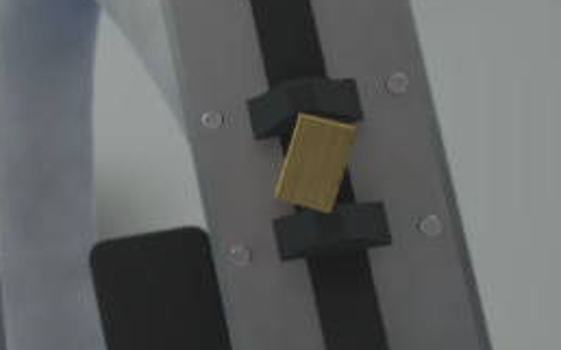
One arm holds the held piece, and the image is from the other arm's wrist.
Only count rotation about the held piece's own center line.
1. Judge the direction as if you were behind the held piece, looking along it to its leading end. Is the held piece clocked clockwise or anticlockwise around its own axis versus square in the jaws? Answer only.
anticlockwise
